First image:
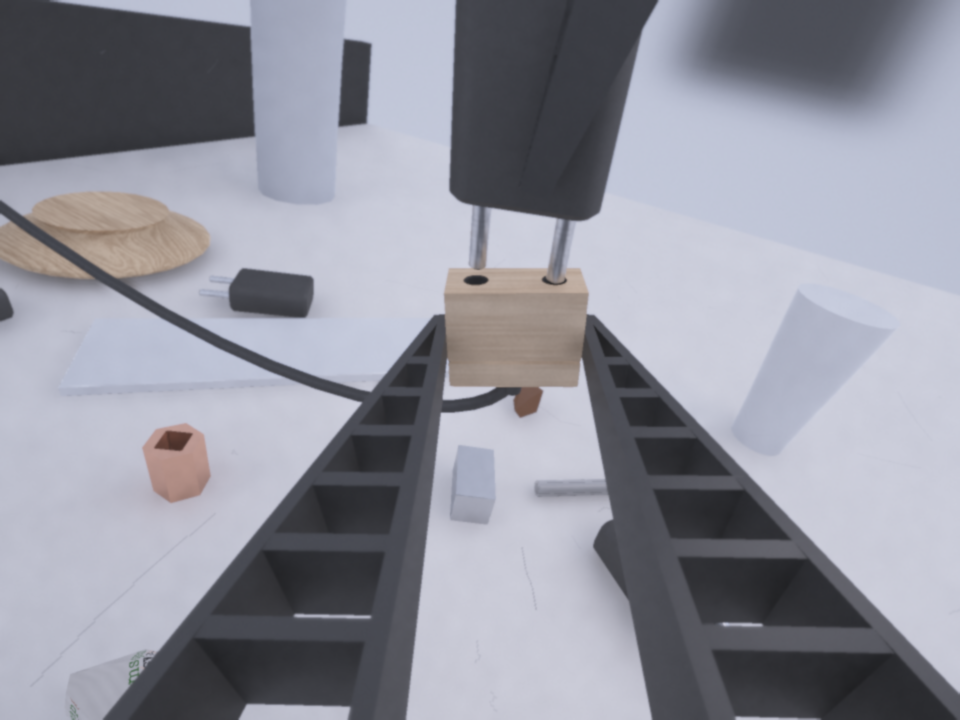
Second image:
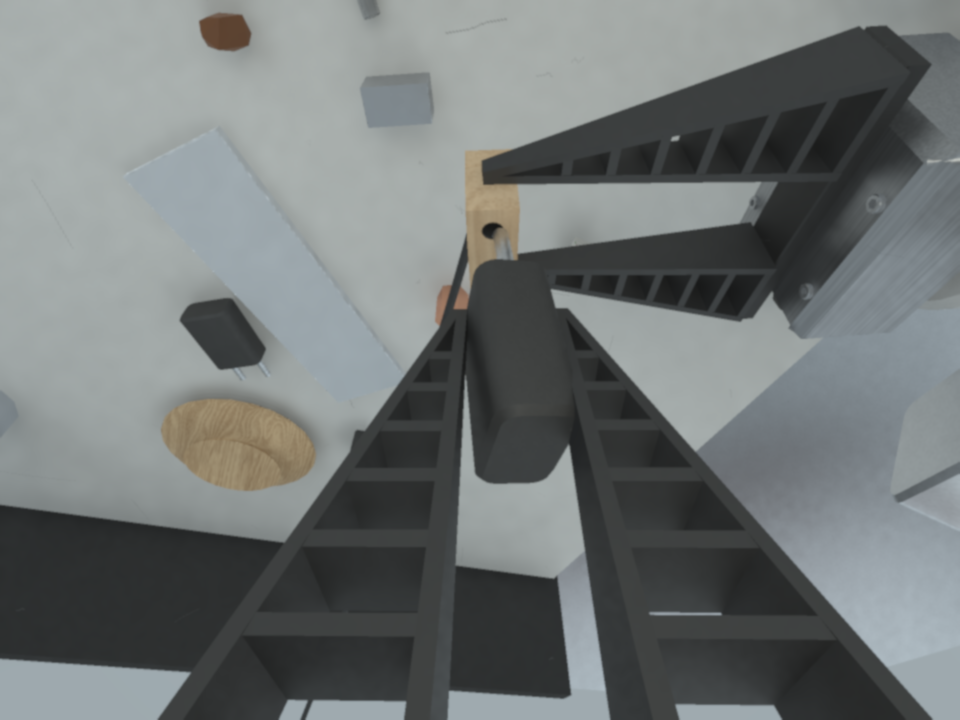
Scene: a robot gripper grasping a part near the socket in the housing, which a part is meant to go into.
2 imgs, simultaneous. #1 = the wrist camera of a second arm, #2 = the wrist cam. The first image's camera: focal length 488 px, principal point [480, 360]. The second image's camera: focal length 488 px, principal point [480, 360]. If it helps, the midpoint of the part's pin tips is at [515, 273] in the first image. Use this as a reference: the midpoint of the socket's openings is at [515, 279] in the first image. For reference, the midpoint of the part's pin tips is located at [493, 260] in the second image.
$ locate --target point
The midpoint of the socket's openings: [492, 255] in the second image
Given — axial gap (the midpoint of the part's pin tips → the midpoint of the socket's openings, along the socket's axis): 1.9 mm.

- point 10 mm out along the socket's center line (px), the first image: [516, 240]
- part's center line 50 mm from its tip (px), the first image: [549, 21]
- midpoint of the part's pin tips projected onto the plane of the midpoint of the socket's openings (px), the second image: [493, 255]
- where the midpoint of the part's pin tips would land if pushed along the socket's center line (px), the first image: [515, 280]

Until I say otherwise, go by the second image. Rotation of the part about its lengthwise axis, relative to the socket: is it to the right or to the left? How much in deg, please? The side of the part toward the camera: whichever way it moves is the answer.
right, 11°

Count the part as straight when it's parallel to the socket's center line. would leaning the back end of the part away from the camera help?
yes

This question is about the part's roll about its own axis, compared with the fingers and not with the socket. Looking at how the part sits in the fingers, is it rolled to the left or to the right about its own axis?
right

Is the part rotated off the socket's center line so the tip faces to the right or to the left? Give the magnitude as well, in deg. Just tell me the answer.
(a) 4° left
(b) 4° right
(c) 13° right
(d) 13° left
a

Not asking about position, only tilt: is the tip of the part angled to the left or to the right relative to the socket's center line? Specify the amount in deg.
left, 4°

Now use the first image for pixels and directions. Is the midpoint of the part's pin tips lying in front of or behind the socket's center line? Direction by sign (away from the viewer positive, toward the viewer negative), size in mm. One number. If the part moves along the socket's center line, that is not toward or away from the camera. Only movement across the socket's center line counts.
-0.2

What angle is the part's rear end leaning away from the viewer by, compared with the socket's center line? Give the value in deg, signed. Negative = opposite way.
-4

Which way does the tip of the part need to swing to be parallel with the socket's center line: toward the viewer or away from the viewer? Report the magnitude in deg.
toward, 4°

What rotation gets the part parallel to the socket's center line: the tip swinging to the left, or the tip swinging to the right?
right

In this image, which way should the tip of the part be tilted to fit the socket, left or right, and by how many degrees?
Right, 5 degrees
